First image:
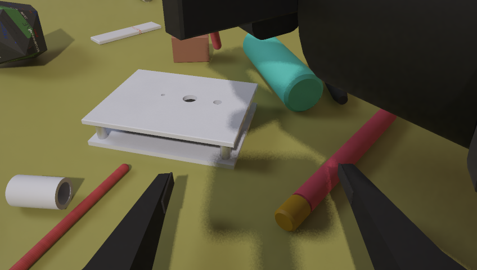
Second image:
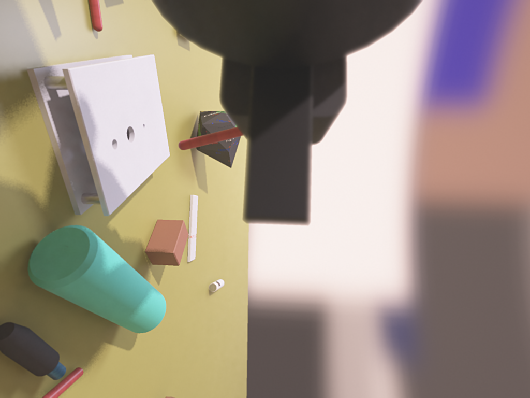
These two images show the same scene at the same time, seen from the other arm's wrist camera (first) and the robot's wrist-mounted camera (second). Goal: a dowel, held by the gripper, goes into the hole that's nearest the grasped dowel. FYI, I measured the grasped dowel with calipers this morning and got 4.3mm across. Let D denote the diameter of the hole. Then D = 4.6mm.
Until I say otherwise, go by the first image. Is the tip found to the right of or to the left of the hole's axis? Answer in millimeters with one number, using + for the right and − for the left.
0.9
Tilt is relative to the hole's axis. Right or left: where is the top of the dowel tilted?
left
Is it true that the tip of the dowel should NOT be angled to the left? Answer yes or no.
no
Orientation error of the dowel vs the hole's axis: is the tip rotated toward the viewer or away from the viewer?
away
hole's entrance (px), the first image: [217, 102]
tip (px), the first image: [218, 49]
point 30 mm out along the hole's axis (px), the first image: [216, 48]
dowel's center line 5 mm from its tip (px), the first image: [215, 40]
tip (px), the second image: [178, 146]
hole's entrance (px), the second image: [114, 144]
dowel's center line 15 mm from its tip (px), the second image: [211, 138]
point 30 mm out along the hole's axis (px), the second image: [179, 145]
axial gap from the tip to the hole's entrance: 29.8 mm
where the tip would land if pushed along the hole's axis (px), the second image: [114, 145]
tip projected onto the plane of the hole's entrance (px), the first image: [219, 102]
